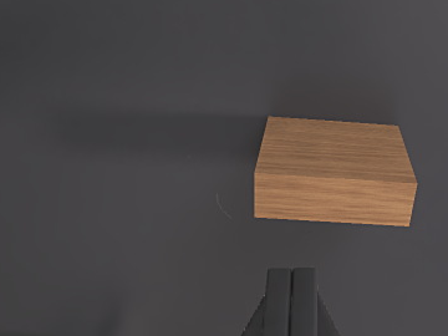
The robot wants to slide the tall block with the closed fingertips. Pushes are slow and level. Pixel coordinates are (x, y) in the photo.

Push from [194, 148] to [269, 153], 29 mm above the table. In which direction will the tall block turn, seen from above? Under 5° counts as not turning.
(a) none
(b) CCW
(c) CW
a
